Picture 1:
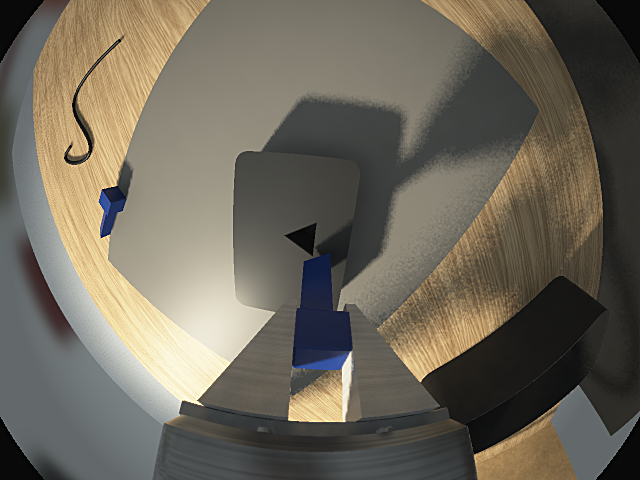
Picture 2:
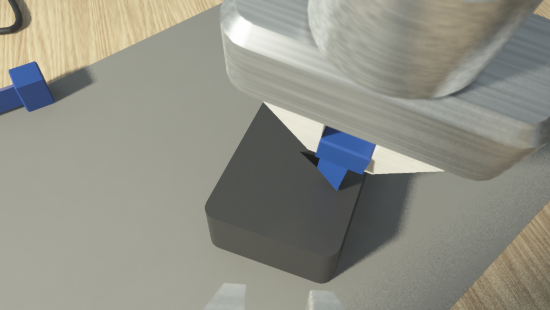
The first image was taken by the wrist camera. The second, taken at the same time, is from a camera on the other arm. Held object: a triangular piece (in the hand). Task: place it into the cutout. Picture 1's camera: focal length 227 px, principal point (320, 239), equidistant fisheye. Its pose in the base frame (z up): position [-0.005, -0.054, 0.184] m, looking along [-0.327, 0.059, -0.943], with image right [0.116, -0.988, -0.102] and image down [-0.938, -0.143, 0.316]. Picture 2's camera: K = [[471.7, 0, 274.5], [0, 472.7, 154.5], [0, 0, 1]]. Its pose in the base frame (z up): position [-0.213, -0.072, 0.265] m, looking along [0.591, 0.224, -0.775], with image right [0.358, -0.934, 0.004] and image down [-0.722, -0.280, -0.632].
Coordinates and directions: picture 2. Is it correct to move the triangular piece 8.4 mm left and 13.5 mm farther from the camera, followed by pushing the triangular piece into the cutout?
Not yet. Swing the triangular piece's rear end 4 degrees left and 18 degrees farther from the camera, pivoting on its tip. Then make that move, and push it straight in.
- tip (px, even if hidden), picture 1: (319, 261)
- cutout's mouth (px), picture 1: (304, 238)
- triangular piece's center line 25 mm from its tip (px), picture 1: (319, 294)
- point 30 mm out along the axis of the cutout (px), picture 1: (294, 258)
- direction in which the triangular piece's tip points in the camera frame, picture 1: [0.00, -0.59, 0.81]
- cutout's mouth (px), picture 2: (320, 157)
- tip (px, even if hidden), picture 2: (333, 174)
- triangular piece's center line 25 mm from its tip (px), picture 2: (340, 158)
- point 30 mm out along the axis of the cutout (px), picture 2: (324, 120)
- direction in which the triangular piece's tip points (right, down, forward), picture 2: [-0.02, 0.36, 0.93]
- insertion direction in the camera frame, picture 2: [0.00, 0.63, 0.77]
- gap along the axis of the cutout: 3.4 mm
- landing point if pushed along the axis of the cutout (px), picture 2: (332, 178)
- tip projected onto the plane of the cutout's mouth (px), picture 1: (320, 259)
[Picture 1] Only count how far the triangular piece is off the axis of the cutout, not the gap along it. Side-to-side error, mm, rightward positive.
13.1 mm
